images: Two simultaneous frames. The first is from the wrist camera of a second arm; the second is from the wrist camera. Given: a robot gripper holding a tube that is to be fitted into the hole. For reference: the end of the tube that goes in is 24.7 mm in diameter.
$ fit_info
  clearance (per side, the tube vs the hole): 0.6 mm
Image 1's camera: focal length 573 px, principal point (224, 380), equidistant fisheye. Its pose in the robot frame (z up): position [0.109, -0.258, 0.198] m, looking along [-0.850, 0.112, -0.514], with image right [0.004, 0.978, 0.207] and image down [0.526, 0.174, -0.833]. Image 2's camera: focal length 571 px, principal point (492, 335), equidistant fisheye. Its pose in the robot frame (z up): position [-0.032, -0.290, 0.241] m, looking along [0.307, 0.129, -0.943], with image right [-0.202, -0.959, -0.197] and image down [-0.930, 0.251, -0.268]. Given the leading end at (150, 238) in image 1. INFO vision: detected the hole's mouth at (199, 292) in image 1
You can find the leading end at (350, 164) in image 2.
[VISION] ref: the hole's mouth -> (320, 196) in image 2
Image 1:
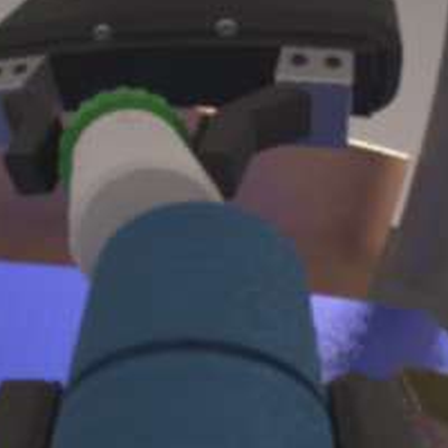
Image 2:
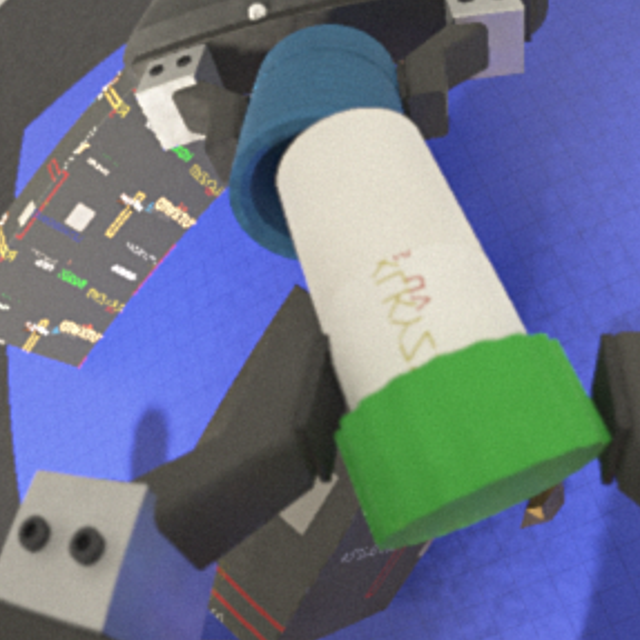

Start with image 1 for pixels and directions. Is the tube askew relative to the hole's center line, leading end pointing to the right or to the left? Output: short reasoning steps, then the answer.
Leading end at (150, 238)
50 mm back along its center line: (126, 156)
If it were straight, that would be at (173, 110)
The difference has a component of 43.2 px to the left
At about 4.43 px/mm, that's 43.2 / 4.43 = 9.8 mm
Its back end leans asin(9.8 / 50) = 11° that way, so its leading end points to the right
So: Right
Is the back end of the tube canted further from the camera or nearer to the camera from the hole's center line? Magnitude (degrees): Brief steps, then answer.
Leading end at (150, 238)
50 mm back along its center line: (126, 156)
If it were straight, that would be at (173, 110)
The difference has a component of 45.9 px further from the camera
At about 3.91 px/mm, that's 45.9 / 3.91 = 11.7 mm
Its back end leans asin(11.7 / 50) = 14° that way, so its leading end points nearer to the camera
So: 14° further
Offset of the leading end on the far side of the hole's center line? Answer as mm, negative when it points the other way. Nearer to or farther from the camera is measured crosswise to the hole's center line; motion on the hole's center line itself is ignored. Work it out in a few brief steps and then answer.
Image 1: leading end at (150, 238), hole at (199, 292)
Image 2: leading end at (350, 164), hole at (320, 196)
Let g be the gap along the axis, d the offset away from image 1's camera, and s the offset to the right in image 1
s ≈ -8.3 mm
In image 1 it looks 8.0 mm out along the axis: 0.65 g - 0.75 d - 0.05 s = 8.0
In image 2 it looks -5.5 mm out along the axis: 0.62 g + 0.71 d + 0.33 s = -5.5
Solving: g = 3.6 mm, d = -7.0 mm
So: -7.0
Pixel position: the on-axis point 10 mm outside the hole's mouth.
(201, 253)
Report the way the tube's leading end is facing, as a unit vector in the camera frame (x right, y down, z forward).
[0.22, 0.59, -0.77]
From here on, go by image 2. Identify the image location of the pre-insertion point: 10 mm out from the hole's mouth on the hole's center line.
(319, 234)
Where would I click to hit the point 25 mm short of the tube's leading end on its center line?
(400, 284)
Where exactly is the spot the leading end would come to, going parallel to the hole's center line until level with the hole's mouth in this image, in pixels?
(350, 152)
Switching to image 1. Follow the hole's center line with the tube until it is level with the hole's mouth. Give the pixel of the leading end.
(148, 251)
